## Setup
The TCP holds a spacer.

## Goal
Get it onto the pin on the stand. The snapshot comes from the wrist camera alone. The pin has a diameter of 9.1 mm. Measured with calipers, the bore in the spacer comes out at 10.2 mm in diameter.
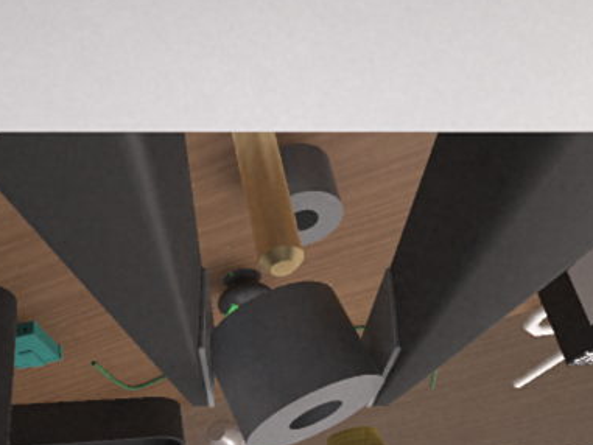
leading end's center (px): (270,325)
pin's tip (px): (283,268)
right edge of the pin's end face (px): (295,265)
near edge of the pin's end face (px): (281,261)
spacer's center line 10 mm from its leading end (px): (293,371)
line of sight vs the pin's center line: 57°
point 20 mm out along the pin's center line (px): (303,359)
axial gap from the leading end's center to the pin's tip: 13 mm
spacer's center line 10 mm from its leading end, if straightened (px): (280,374)
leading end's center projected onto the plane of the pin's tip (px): (258,265)
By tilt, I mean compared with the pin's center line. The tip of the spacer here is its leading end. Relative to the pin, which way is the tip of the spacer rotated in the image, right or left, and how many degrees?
Left, 14 degrees
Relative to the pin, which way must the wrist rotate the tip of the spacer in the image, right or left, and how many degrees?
Right, 14 degrees
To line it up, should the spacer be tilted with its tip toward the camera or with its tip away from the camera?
Tilt it 3° with its tip away from the camera.
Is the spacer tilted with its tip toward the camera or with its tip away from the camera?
It's tilted 3° with its tip toward the camera.
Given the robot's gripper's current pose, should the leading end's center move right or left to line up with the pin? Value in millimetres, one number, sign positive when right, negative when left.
5
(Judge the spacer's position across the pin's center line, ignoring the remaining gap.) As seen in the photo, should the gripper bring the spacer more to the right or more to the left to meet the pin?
It should bring it more to the right.
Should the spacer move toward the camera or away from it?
away
